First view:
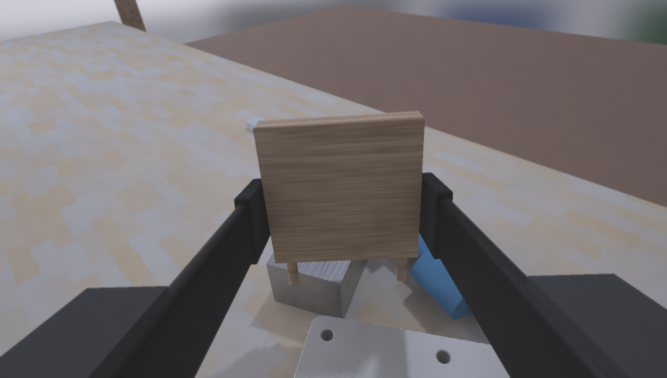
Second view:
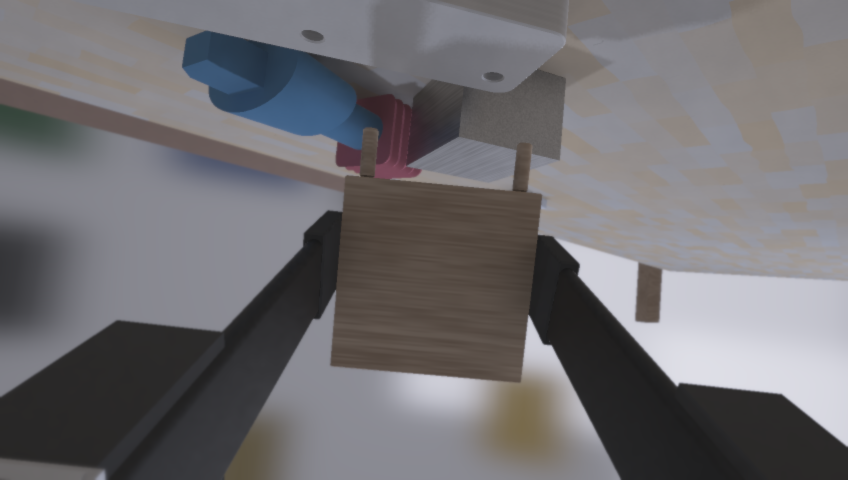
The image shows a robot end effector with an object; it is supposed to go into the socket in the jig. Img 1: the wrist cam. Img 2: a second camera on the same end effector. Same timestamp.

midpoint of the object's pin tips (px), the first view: (347, 281)
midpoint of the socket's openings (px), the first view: (383, 345)
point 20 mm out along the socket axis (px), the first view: (384, 314)
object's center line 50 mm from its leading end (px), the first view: (341, 173)
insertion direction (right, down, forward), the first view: [0.05, 0.81, 0.59]
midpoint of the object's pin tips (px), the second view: (448, 136)
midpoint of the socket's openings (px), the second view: (407, 58)
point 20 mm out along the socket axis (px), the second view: (398, 138)
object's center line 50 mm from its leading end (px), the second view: (431, 304)
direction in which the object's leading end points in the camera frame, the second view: [0.09, -0.99, -0.08]
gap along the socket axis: 0.011 m
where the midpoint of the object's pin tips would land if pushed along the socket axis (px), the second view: (451, 100)
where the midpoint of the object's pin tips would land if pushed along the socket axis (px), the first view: (348, 297)
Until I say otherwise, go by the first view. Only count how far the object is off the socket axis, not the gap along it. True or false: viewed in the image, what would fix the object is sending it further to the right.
True
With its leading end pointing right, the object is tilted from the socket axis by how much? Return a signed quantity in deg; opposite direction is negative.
1
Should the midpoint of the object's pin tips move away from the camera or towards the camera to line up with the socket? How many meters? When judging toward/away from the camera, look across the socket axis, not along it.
towards, 0.022 m
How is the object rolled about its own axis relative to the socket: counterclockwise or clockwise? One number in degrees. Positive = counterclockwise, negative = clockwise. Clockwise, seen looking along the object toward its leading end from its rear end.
13
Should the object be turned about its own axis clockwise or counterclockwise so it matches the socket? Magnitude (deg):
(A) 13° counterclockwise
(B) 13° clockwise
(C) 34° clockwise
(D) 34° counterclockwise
B
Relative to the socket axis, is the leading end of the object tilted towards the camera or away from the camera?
towards
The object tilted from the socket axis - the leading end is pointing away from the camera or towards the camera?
towards
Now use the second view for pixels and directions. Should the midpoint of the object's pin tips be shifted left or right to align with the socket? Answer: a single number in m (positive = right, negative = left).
-0.013
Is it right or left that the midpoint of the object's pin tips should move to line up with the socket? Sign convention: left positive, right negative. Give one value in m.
0.013
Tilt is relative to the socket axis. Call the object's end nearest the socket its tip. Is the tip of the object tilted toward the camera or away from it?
toward
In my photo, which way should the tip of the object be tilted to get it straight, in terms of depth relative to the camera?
Away from the camera
